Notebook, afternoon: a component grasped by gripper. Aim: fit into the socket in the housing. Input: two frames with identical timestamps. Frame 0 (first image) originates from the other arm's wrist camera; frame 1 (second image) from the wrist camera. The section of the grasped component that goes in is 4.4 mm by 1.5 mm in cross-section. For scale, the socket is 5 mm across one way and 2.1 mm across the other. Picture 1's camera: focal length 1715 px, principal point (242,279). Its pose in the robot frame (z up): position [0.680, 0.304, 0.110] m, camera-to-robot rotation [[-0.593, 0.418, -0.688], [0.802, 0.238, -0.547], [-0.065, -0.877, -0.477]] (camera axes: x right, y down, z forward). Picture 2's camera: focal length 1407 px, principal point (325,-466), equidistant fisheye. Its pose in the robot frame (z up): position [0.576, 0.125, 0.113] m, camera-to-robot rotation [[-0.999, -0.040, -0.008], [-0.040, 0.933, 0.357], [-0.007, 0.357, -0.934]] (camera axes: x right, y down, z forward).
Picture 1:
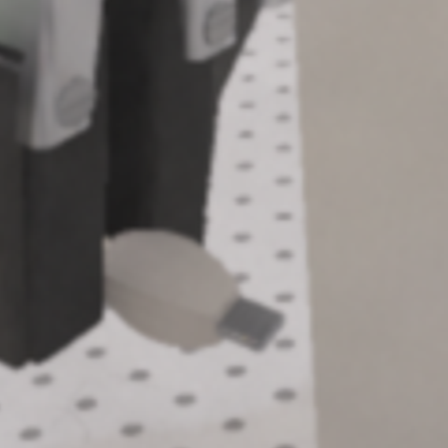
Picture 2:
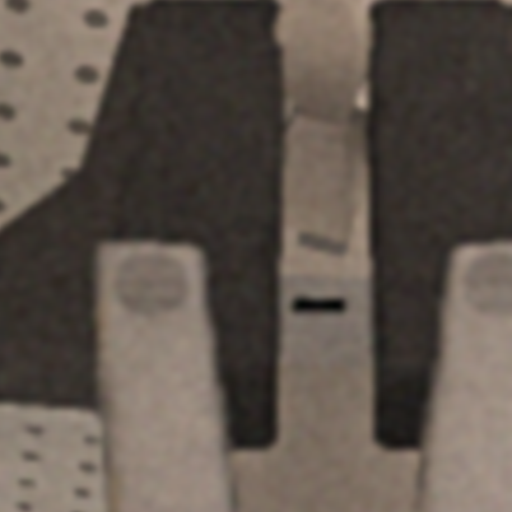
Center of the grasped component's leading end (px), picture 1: (273,333)
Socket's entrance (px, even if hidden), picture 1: (374,380)
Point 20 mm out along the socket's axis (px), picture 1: (195,323)
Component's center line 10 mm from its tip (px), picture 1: (184,296)
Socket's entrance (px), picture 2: (318,305)
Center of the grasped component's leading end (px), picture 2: (323,245)
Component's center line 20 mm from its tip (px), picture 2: (323,109)
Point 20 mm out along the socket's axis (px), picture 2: (327,163)
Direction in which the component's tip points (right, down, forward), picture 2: [0.00, 0.88, 0.48]
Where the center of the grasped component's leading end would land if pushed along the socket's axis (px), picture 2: (319,318)
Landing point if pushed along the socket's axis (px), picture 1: (373,365)
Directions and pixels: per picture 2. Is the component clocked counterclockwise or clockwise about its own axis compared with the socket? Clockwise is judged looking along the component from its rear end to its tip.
Clockwise
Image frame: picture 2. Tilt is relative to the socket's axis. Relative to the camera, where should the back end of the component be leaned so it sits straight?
Away from the camera
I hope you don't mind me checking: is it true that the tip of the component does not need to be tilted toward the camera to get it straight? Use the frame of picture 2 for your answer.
No
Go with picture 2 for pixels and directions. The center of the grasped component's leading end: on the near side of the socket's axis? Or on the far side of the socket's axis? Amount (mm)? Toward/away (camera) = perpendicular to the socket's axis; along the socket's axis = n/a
1.5 mm to the near side
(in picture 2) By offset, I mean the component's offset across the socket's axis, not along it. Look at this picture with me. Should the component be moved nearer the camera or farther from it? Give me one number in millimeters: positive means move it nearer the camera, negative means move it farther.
-1.5 mm
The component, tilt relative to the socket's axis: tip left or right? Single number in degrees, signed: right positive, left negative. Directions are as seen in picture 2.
+2
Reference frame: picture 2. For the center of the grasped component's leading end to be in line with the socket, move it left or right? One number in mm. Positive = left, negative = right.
+0.1
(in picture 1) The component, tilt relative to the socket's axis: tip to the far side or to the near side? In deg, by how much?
6 degrees to the far side
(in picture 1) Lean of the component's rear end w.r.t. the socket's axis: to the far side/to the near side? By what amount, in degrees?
6 degrees to the near side
